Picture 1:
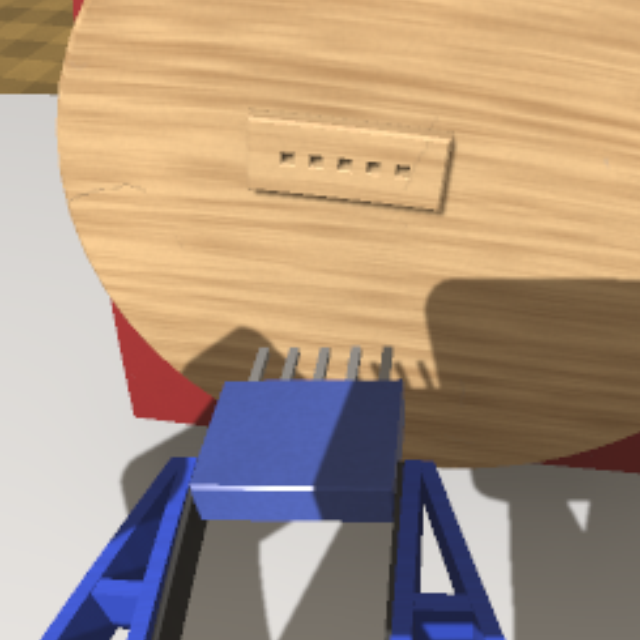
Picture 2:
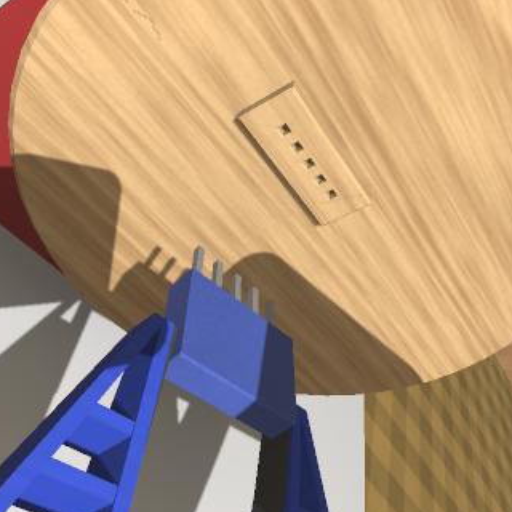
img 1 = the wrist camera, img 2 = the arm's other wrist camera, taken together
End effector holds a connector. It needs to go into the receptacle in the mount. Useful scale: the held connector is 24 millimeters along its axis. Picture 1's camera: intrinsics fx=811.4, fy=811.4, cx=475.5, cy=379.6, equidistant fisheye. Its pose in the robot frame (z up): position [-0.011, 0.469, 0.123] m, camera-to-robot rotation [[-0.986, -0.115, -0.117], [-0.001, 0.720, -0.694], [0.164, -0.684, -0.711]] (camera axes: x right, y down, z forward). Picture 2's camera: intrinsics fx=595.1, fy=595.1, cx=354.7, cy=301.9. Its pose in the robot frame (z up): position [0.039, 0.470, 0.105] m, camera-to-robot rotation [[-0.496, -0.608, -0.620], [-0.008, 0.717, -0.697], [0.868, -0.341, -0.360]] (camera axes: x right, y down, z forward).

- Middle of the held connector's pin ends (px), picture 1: (325, 350)
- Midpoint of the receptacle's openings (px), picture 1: (344, 165)
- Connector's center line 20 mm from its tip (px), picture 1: (297, 476)
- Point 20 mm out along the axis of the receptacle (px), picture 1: (319, 268)
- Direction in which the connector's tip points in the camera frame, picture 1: [-0.01, -0.61, 0.79]
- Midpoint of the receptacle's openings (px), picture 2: (308, 164)
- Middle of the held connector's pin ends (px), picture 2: (236, 277)
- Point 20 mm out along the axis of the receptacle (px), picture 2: (299, 243)
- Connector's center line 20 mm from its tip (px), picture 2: (231, 377)
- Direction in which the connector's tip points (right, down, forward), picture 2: [-0.12, -0.65, 0.75]
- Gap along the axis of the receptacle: 19.6 mm
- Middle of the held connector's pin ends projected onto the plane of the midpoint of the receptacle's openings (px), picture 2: (253, 198)
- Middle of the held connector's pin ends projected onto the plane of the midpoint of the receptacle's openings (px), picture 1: (346, 245)
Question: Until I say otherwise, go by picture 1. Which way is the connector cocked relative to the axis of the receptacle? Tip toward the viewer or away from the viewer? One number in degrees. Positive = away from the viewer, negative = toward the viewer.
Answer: +9
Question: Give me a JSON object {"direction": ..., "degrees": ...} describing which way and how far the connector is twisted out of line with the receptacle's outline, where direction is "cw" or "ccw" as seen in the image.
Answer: {"direction": "ccw", "degrees": 9}
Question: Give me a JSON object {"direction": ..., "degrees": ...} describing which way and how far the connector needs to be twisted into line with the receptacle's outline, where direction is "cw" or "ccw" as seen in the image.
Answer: {"direction": "cw", "degrees": 9}
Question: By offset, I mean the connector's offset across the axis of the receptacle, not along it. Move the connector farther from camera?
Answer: No
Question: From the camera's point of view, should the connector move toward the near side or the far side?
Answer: Toward the near side.
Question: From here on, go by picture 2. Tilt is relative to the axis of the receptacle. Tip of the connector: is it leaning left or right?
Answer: Left.
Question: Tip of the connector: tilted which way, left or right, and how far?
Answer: 6° to the left
